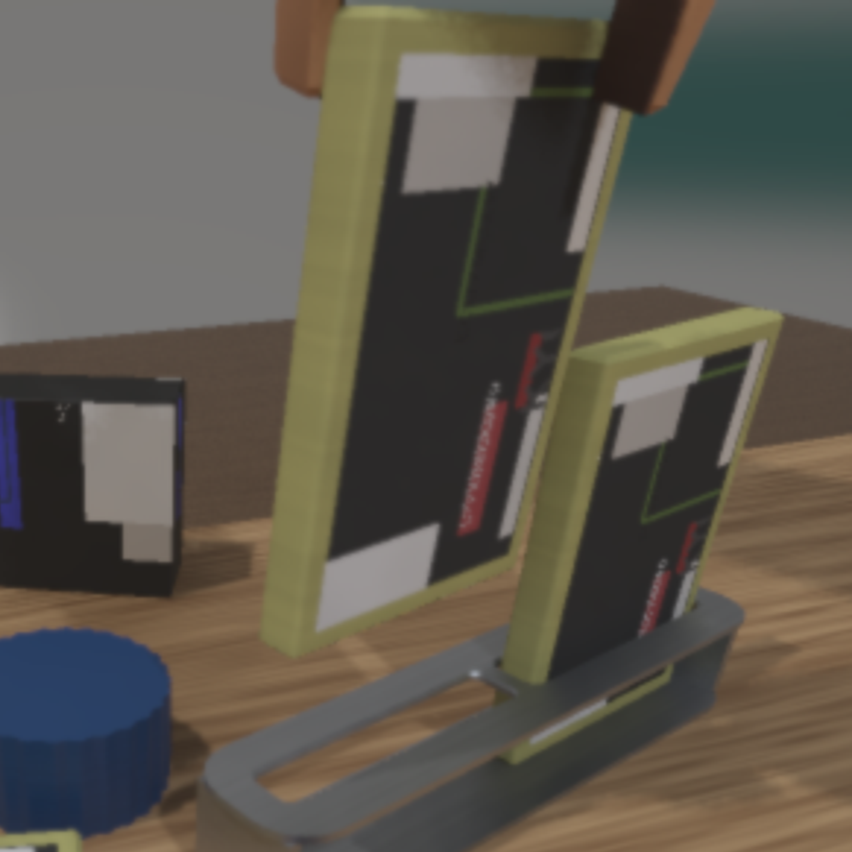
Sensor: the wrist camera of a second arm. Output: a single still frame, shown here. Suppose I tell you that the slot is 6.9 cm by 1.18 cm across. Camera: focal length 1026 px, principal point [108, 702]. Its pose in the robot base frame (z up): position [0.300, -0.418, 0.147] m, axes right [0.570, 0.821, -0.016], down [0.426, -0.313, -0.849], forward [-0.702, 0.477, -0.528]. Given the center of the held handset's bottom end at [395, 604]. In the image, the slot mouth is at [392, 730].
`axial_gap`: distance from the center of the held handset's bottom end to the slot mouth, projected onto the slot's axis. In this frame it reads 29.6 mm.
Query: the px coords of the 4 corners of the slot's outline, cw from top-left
[249, 774], [475, 670], [519, 692], [290, 803]
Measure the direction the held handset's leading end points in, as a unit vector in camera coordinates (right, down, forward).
[-0.02, 0.84, 0.54]
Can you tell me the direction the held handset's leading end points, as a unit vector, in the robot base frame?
[-0.03, -0.02, -1.00]
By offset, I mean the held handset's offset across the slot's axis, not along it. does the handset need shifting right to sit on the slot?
yes
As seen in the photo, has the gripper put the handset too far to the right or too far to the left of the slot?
It has put it too far to the left.
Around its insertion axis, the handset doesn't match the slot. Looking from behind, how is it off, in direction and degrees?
Counter-clockwise by 3°
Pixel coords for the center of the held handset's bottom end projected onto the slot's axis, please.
[411, 604]
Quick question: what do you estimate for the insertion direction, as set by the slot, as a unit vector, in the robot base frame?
[0.00, 0.00, -1.00]
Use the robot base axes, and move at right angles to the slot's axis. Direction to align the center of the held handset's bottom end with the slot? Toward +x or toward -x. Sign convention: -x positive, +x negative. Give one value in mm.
-2.0
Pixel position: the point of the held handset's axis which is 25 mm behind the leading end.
[418, 482]
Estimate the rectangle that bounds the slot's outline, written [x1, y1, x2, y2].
[249, 670, 519, 803]
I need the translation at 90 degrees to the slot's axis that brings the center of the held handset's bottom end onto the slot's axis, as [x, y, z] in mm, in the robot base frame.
[2.0, 2.5, 0.0]
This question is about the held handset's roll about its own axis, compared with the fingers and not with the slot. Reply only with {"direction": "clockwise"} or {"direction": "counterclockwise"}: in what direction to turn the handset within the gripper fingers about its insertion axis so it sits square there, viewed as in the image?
{"direction": "clockwise"}
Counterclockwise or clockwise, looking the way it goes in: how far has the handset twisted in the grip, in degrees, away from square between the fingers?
counterclockwise, 27 degrees
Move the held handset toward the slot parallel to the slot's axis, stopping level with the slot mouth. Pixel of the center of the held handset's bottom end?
[376, 730]
